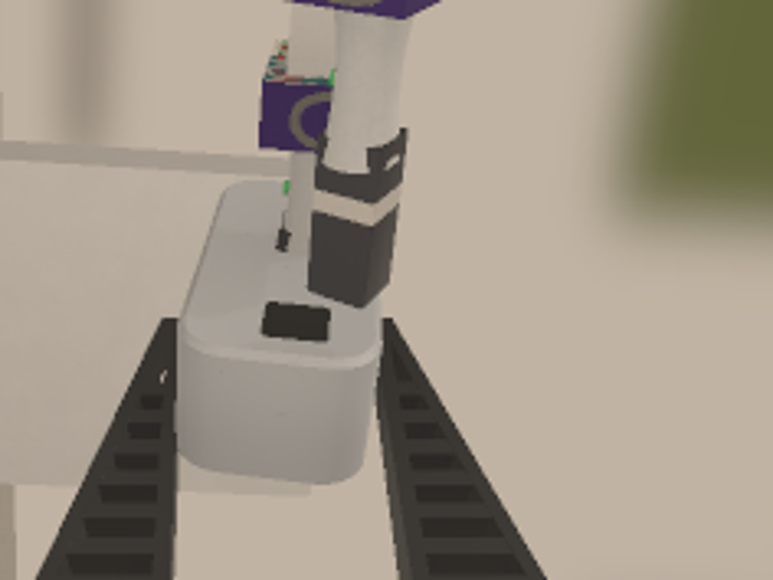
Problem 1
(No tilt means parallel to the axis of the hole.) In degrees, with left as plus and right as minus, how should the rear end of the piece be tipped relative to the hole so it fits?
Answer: -2°
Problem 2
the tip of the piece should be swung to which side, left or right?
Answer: left
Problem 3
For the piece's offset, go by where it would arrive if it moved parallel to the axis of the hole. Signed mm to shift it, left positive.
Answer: 6.2 mm
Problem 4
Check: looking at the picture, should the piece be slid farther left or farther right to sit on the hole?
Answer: Farther left
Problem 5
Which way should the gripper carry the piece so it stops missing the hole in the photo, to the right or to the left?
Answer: It should carry it to the left.
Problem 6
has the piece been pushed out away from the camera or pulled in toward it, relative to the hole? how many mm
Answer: pulled in toward the camera, 3.6 mm
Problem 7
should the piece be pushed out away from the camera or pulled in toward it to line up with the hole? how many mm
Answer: pushed out away from the camera, 3.6 mm
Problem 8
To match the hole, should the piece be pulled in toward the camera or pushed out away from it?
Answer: Pushed out
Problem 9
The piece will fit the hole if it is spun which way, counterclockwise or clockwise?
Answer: counterclockwise
